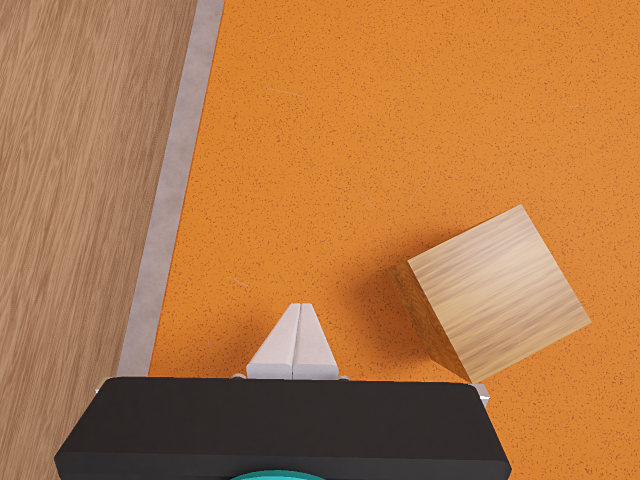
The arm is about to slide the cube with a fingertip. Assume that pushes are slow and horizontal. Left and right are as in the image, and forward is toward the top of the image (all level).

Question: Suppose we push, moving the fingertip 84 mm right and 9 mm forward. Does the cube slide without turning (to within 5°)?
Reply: Yes.

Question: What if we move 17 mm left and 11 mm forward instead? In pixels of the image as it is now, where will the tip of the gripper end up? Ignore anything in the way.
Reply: (266, 290)

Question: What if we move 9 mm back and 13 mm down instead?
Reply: (302, 330)

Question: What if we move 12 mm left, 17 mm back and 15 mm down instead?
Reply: (278, 345)

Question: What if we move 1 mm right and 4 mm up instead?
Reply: (303, 313)

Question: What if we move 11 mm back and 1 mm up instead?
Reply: (301, 336)

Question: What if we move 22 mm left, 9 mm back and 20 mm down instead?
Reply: (261, 329)

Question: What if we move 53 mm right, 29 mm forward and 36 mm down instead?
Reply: (395, 258)
